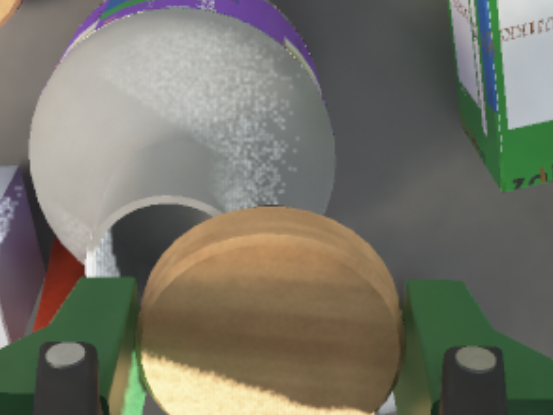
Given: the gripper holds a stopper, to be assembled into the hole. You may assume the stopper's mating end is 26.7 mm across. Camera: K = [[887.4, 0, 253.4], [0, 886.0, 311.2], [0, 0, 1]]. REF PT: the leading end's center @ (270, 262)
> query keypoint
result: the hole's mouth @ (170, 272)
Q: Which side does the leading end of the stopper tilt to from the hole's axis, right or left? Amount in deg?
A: Right, 2°
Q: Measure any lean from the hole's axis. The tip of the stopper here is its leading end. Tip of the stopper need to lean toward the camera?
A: No
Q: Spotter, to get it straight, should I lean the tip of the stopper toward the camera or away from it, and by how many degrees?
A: Away from the camera, 2°
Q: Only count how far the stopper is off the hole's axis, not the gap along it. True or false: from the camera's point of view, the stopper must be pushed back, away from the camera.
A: True
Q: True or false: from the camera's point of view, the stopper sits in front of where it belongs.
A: True
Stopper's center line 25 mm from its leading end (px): (269, 354)
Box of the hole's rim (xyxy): [94, 203, 246, 336]
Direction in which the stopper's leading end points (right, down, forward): [0.02, -0.55, 0.83]
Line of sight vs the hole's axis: 30°
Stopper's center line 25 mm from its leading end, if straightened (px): (277, 349)
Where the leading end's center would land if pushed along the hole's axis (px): (267, 225)
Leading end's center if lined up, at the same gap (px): (165, 312)
